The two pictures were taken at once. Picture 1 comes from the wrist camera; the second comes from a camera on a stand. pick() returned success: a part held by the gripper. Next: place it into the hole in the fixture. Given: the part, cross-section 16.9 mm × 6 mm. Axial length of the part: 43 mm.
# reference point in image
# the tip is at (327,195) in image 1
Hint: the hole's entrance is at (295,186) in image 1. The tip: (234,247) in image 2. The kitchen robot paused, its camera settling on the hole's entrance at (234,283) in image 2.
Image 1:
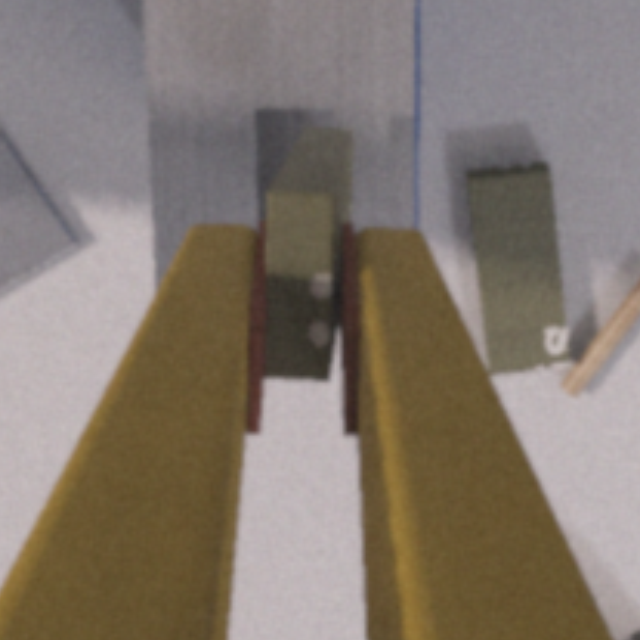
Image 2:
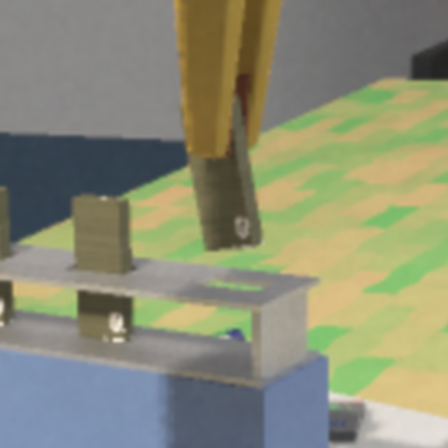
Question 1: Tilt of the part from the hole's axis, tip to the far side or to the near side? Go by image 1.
Far side
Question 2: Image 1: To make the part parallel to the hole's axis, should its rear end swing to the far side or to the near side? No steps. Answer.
Far side
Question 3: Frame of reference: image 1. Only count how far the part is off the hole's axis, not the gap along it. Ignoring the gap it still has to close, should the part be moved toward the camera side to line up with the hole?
No
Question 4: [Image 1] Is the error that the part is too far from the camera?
No
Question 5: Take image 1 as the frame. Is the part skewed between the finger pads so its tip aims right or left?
Right
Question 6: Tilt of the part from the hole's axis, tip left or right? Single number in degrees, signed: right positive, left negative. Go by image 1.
3.1
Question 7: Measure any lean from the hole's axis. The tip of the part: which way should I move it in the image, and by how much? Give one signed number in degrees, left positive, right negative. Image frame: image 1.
3.1°
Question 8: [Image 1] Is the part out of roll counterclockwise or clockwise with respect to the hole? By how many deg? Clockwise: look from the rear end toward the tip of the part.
2.1 degrees clockwise
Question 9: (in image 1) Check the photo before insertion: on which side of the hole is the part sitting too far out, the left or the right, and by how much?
The right, 4 mm
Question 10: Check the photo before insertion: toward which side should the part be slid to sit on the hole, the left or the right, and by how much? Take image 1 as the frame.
The left, 4 mm
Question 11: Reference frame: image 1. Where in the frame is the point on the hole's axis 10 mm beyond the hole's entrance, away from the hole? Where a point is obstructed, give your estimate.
(292,214)
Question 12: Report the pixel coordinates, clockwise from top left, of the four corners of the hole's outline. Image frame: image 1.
(254,108), (334,108), (336,263), (257,263)
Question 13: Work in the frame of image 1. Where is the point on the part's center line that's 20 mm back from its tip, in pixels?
(316,230)
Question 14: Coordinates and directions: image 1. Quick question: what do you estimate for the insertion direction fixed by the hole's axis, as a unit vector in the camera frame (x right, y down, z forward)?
[0.02, -0.20, 0.98]
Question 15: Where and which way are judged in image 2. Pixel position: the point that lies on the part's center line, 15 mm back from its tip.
(225,197)
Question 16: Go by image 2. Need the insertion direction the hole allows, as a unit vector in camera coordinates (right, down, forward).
[0.06, 0.92, 0.38]
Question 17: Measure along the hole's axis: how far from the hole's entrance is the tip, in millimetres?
9 mm
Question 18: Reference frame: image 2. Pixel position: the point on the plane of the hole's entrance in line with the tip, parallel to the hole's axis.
(235,278)
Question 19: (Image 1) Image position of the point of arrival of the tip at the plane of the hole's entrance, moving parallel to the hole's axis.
(329,170)
